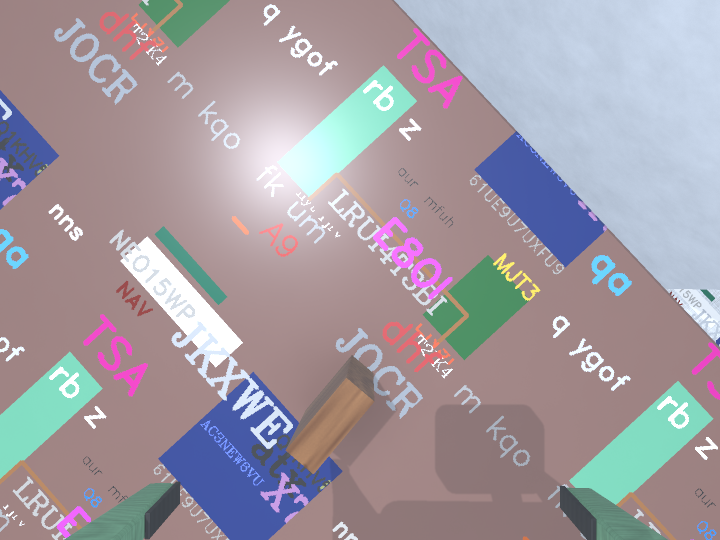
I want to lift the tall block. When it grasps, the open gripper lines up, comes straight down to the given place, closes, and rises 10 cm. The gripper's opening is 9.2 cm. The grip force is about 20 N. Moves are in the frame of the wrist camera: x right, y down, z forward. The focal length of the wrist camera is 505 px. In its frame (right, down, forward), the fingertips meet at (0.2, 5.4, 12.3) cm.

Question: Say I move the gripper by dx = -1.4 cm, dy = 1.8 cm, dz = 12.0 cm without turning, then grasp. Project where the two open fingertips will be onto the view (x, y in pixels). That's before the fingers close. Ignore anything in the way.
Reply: (239, 419) and (431, 420)

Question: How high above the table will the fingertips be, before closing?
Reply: 4.9 cm

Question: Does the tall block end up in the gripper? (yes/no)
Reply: yes

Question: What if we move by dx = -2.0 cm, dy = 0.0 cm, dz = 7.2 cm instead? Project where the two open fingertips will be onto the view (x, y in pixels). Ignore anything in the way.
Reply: (194, 410) and (433, 412)

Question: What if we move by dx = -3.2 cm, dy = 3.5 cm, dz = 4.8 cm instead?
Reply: (138, 532) and (409, 535)

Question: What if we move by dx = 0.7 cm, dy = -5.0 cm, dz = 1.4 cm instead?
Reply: (223, 284) and (564, 285)

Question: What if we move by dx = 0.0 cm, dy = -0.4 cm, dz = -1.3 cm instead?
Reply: (158, 500) and (584, 505)
